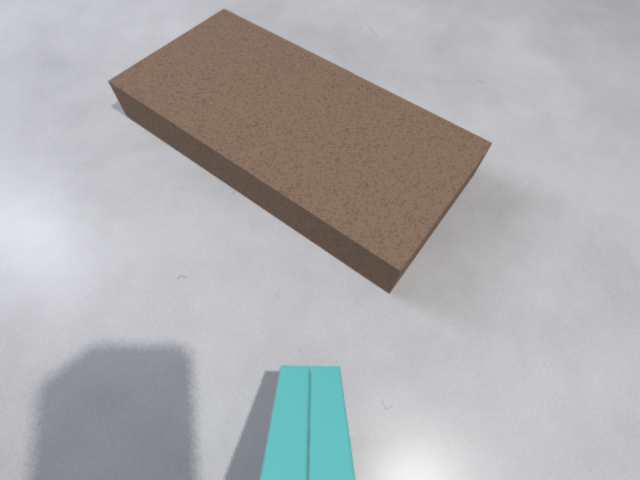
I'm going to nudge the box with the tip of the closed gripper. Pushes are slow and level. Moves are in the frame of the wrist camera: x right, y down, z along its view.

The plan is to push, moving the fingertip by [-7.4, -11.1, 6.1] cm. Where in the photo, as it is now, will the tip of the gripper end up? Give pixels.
[152, 96]

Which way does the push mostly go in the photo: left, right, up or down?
up

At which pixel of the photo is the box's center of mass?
[293, 128]

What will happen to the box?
It slides, and turns clockwise by about 10° (seen from above).

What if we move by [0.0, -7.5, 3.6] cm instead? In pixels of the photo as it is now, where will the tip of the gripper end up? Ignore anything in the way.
[312, 163]

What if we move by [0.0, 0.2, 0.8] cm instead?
[310, 384]
